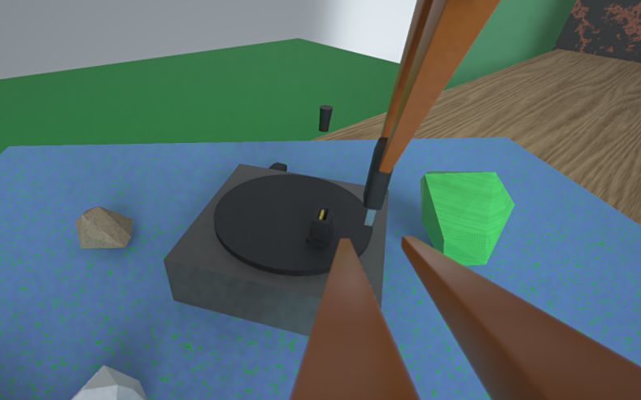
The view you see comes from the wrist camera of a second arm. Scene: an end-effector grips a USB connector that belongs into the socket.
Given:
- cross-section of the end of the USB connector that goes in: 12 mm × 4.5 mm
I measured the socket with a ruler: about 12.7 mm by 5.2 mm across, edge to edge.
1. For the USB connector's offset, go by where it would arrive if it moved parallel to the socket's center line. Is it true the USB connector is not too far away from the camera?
Yes
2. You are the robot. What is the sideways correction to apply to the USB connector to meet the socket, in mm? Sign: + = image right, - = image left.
-25.7 mm
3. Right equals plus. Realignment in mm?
-25.7 mm
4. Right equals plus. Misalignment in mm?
25.7 mm
